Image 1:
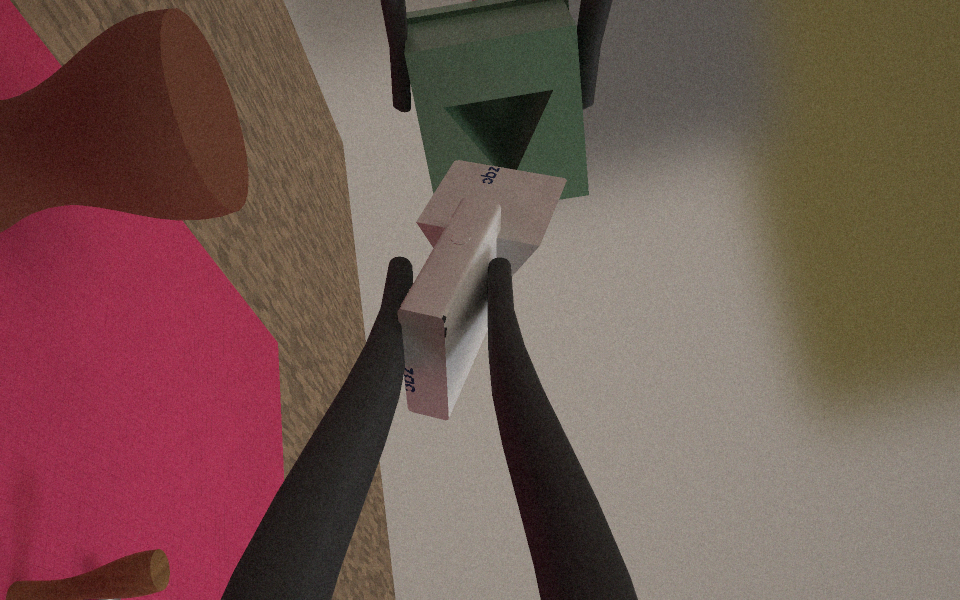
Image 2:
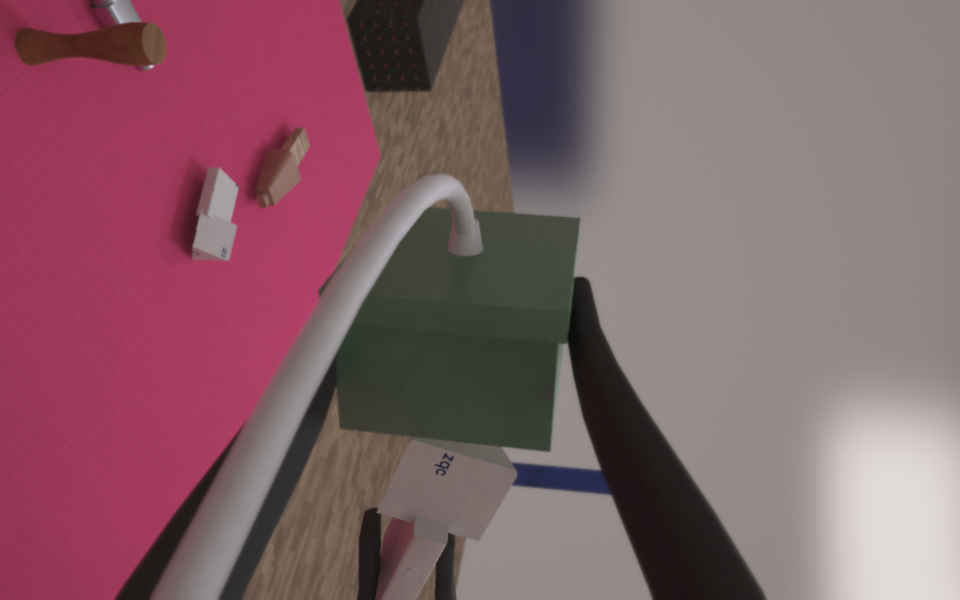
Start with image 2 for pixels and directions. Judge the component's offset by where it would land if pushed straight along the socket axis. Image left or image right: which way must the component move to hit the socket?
Image left
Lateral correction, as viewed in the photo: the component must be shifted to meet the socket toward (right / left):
Left
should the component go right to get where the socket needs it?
no
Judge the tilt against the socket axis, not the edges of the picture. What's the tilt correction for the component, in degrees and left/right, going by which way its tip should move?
20° left
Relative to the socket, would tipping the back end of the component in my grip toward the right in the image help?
Yes
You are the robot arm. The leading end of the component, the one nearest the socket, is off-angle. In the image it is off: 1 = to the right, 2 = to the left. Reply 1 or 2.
1
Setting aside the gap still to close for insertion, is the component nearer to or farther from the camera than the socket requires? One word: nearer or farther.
farther
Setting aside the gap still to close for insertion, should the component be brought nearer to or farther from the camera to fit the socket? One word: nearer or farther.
nearer
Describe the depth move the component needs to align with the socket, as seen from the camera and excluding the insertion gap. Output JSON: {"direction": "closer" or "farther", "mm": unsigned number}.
{"direction": "closer", "mm": 8.4}
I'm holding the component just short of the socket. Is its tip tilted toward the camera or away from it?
Toward the camera.
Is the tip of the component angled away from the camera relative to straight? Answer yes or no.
no
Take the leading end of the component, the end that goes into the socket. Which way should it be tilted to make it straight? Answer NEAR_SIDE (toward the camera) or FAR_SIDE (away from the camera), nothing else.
FAR_SIDE
